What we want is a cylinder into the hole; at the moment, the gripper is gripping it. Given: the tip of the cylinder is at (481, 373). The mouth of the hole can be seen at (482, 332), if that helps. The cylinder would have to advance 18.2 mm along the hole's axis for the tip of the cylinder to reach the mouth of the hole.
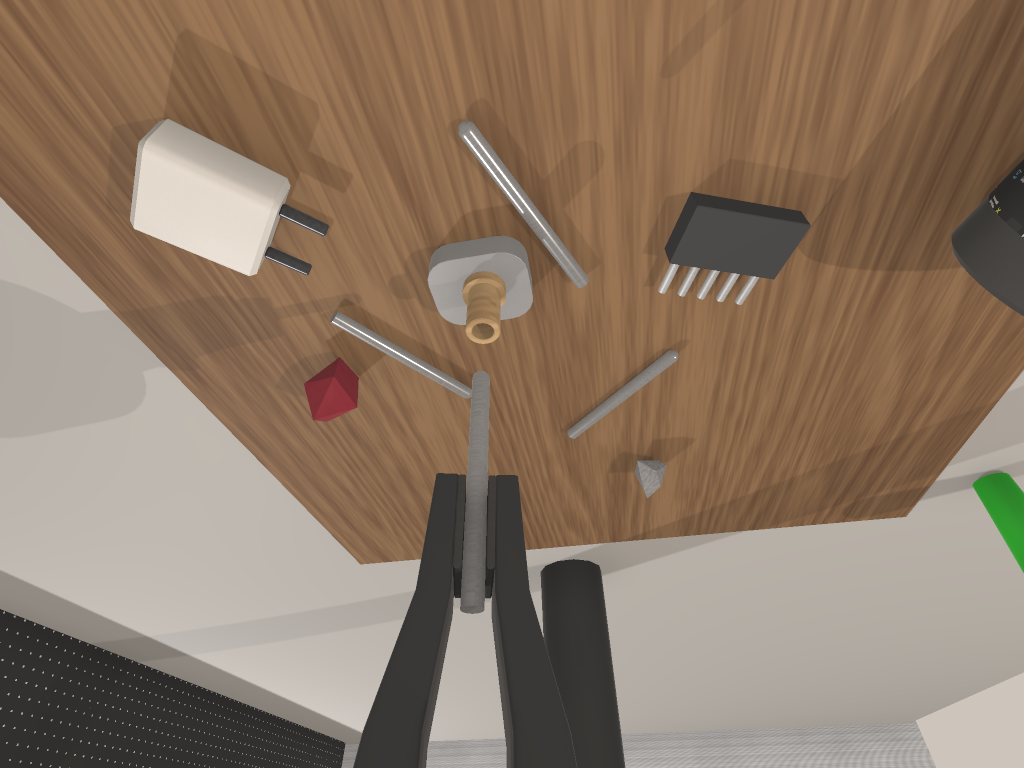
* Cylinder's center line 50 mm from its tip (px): (475, 517)
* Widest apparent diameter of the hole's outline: 22 px
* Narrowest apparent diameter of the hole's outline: 16 px
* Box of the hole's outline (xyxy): [471, 323, 494, 340]
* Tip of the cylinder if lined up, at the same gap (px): (481, 371)
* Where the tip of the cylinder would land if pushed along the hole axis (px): (482, 333)
